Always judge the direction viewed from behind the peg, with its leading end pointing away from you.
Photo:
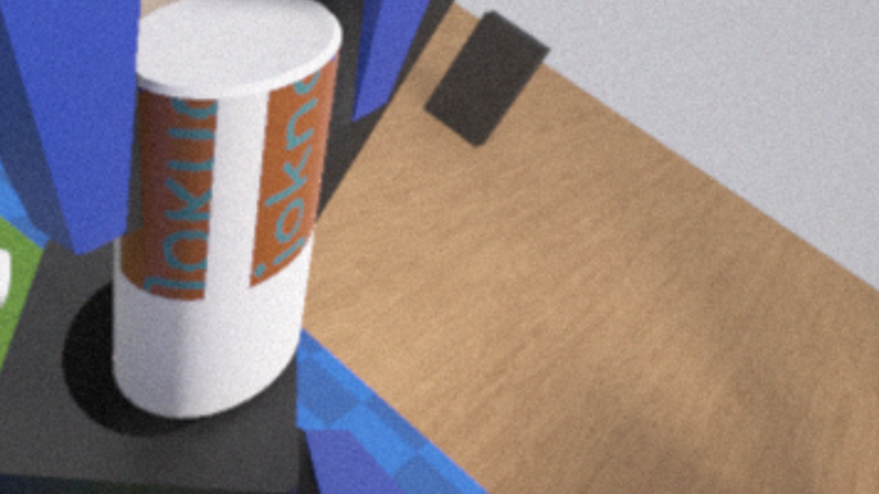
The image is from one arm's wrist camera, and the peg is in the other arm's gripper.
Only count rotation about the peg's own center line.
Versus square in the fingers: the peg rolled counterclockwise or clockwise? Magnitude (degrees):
counterclockwise, 19°
